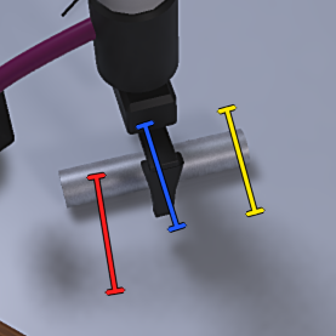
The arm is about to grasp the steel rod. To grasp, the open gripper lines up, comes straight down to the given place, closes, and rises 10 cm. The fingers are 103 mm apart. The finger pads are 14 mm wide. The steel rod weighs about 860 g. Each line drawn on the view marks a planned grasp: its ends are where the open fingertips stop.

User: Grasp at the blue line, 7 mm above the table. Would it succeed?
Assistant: Yes.
